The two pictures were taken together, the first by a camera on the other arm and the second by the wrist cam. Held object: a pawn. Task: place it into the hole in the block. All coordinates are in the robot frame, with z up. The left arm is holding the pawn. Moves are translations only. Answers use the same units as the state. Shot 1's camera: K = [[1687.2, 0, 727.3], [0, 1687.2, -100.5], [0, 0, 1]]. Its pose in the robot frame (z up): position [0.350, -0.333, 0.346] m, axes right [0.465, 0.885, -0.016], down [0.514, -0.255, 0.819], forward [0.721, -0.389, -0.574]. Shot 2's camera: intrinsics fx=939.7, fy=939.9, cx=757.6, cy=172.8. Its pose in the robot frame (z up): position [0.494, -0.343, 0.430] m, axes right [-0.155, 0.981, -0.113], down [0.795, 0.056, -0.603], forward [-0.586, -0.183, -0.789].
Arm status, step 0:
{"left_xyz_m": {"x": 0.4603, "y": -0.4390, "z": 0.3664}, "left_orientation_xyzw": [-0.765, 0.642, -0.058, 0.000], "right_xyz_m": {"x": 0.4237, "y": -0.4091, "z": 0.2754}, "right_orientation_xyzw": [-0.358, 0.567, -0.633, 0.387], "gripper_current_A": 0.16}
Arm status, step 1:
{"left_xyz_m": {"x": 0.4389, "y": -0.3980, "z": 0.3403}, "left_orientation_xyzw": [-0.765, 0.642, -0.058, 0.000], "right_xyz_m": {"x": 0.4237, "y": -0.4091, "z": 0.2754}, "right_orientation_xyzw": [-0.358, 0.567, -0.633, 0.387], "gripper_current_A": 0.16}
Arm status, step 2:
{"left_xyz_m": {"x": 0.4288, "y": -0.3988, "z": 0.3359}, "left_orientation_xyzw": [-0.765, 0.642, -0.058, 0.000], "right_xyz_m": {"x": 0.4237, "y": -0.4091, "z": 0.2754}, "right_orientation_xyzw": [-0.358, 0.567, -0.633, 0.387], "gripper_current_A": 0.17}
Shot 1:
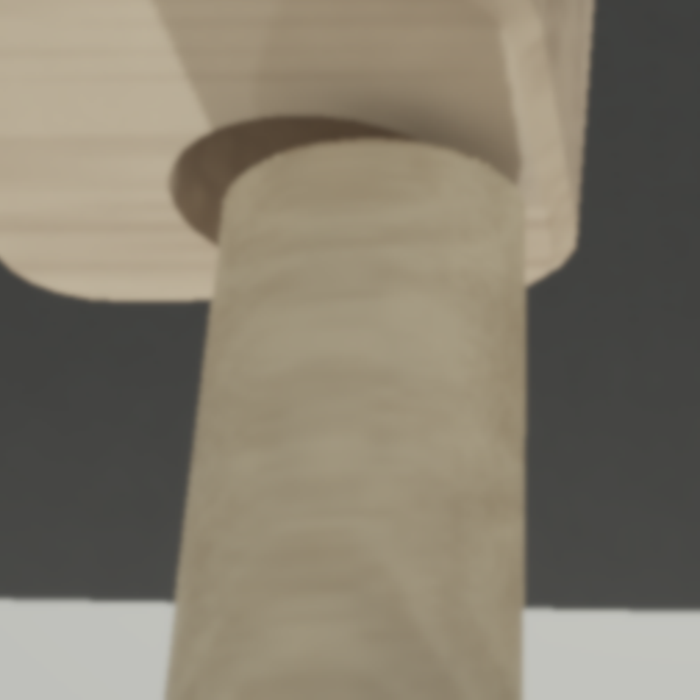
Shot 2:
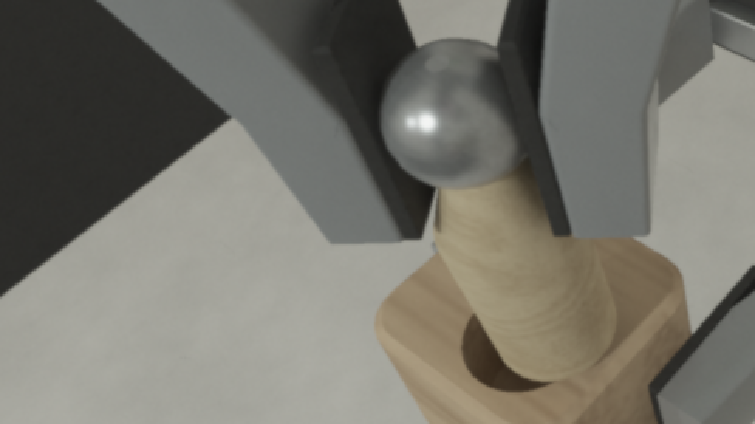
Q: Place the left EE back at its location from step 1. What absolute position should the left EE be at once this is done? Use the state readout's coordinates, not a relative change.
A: {"x": 0.4389, "y": -0.3980, "z": 0.3403}
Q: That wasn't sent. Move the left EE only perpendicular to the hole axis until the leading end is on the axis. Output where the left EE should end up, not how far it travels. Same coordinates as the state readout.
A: {"x": 0.4297, "y": -0.4040, "z": 0.3363}
